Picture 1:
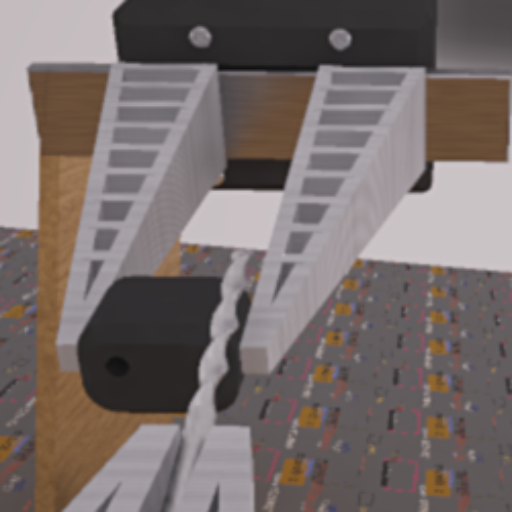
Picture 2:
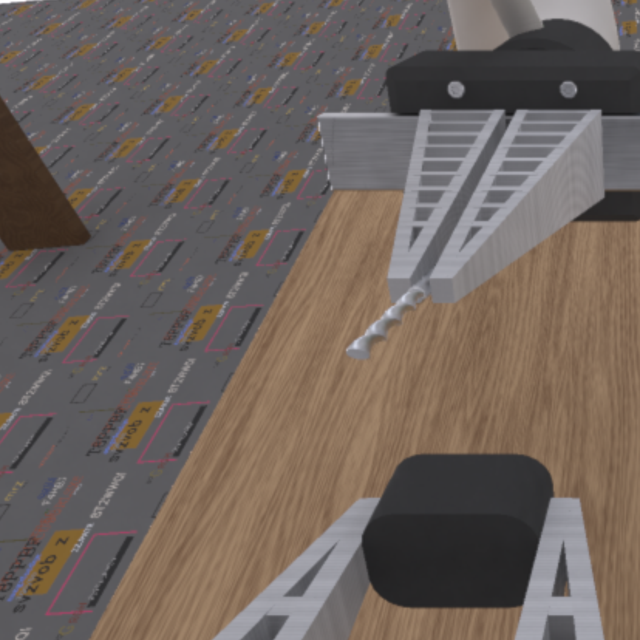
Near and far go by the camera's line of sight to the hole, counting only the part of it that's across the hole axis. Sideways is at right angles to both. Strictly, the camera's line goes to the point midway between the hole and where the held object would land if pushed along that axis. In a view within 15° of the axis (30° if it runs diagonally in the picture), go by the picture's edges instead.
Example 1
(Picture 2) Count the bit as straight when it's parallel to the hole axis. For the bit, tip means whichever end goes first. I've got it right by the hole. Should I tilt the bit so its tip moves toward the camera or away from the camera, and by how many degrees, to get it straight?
Tip away from the camera, 7°

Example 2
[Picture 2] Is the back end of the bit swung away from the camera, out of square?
Yes

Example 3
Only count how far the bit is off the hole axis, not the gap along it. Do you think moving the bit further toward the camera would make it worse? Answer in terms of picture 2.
Yes

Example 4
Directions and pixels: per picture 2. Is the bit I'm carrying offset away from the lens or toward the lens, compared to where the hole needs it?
It's offset toward the lens.

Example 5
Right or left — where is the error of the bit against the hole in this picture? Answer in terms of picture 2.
Left
